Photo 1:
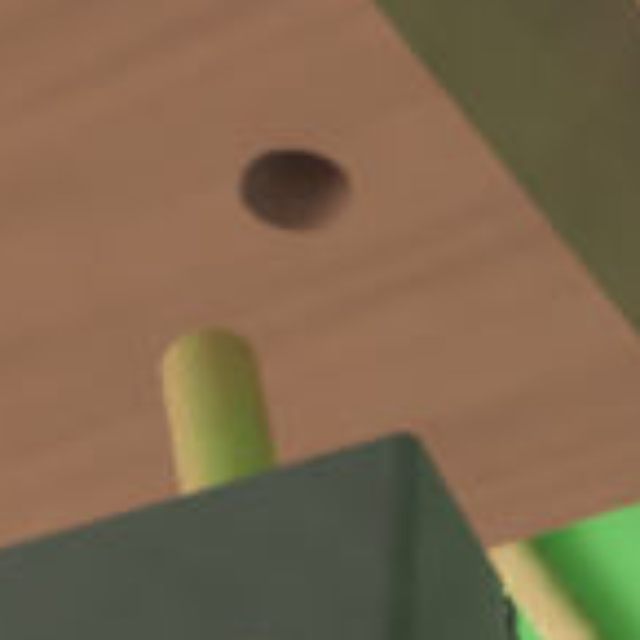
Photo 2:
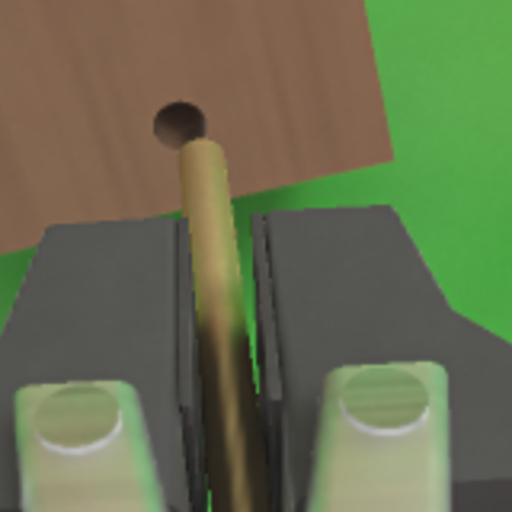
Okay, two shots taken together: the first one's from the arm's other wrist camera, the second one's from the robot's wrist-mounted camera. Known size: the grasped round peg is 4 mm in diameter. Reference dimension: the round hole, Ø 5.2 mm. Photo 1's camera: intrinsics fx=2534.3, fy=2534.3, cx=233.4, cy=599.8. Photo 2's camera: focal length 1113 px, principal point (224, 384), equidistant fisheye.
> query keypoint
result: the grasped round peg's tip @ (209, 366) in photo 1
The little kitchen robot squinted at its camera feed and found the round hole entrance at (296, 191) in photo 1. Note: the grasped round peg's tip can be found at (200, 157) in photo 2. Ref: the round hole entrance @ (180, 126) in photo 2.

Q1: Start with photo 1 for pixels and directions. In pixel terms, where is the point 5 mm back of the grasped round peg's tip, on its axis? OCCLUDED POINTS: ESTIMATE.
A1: (224, 447)
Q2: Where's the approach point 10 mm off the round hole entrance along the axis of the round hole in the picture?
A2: (272, 361)
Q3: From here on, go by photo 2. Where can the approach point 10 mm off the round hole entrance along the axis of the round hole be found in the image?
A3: (180, 171)
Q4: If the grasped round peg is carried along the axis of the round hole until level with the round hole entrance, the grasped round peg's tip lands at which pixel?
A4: (198, 106)
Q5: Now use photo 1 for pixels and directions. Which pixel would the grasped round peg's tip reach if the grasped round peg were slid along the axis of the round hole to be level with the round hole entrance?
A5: (240, 172)
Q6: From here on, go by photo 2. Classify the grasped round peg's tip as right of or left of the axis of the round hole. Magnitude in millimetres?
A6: 1.8 mm right
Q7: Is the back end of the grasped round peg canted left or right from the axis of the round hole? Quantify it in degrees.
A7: 3 degrees right
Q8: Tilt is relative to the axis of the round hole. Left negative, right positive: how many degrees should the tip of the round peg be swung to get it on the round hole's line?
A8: 3°
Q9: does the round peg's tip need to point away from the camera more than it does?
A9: yes
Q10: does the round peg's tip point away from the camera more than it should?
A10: no
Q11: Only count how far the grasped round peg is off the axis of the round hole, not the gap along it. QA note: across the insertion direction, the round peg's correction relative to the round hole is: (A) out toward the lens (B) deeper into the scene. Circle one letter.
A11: B
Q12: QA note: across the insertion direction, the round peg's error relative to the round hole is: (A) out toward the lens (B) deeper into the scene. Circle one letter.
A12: A
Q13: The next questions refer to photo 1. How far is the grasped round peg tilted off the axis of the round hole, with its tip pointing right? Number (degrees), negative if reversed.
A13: -13
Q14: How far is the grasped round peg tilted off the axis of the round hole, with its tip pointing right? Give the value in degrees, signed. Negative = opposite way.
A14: -13
